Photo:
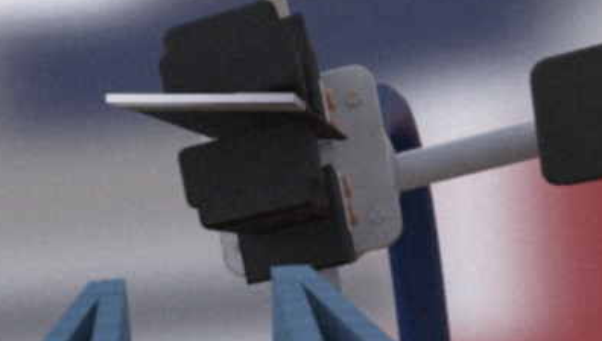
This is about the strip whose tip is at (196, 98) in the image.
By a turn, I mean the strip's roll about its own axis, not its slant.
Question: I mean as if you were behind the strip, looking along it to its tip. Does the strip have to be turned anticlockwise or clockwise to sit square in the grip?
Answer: Clockwise

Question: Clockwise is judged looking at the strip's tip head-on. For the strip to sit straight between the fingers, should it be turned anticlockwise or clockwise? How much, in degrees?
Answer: Anticlockwise, 15.8 deg

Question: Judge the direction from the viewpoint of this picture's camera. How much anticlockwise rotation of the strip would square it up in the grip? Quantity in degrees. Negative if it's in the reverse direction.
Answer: 15.8
